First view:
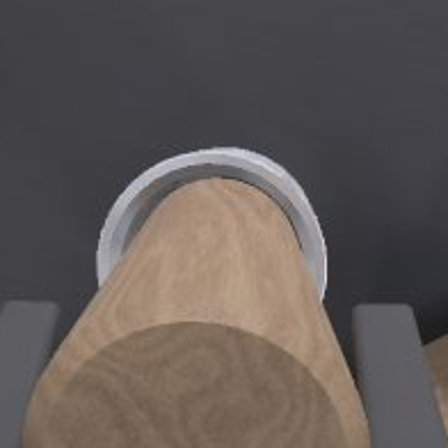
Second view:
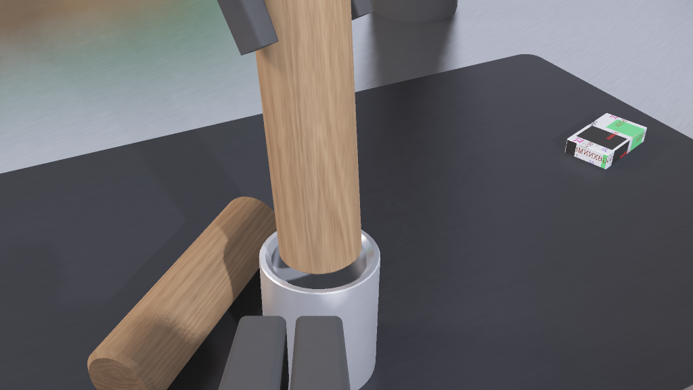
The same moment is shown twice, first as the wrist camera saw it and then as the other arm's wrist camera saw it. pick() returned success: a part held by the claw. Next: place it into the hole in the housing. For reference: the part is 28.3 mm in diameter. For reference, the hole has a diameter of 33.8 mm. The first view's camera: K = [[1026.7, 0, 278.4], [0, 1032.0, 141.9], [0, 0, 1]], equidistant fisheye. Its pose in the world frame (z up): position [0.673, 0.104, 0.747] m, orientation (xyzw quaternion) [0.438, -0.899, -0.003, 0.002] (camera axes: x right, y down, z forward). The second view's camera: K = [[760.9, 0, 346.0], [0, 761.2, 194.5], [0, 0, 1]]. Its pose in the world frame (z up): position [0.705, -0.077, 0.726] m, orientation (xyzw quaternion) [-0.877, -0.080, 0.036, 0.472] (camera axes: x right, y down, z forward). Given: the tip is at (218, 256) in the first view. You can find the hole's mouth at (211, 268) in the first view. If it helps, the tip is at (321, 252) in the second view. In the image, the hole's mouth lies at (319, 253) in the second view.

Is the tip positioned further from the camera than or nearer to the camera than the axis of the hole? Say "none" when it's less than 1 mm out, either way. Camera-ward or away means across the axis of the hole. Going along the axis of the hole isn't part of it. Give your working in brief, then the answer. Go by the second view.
Tip at (321, 252), hole at (319, 253)
Gap along the axis ≈ 2.9 mm
Pushed straight in, it lands at (321, 258)
Its miss has a component of 5.0 px nearer to the camera
Scale that way ≈ 1.79 px/mm
Offset = 5.0 / 1.79 = 2.8 mm
=> Nearer

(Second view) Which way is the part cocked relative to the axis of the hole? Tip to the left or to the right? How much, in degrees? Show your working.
Tip at (321, 252)
50 mm back along its center line: (310, 122)
If it were straight, that would be at (319, 122)
The difference has a component of 9.6 px to the left
At about 3.26 px/mm, that's 9.6 / 3.26 = 2.9 mm
Its back end leans asin(2.9 / 50) = 3° that way, so its tip points to the right
=> 3° right

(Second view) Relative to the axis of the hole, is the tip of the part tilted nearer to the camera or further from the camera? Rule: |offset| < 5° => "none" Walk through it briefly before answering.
Tip at (321, 252)
50 mm back along its center line: (310, 122)
If it were straight, that would be at (319, 122)
The difference has a component of 0.6 px further from the camera
At about 1.54 px/mm, that's 0.6 / 1.54 = 0.4 mm
Its back end leans asin(0.4 / 50) = 0° that way
=> none

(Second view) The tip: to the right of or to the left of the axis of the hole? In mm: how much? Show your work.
Tip at (321, 252), hole at (319, 253)
Gap along the axis ≈ 2.9 mm
Pushed straight in, it lands at (321, 258)
Its miss has a component of 1.2 px to the right
Scale that way ≈ 2.89 px/mm
Offset = 1.2 / 2.89 = 0.4 mm
=> 0.4 mm right
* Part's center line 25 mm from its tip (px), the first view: (215, 282)
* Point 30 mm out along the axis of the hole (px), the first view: (198, 293)
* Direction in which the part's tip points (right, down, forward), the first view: [-0.04, -0.05, 1.00]
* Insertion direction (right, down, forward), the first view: [0.00, -0.01, 1.00]
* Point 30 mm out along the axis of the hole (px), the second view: (319, 180)
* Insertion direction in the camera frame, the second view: [-0.01, 0.83, 0.55]
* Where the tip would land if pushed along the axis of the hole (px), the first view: (219, 254)
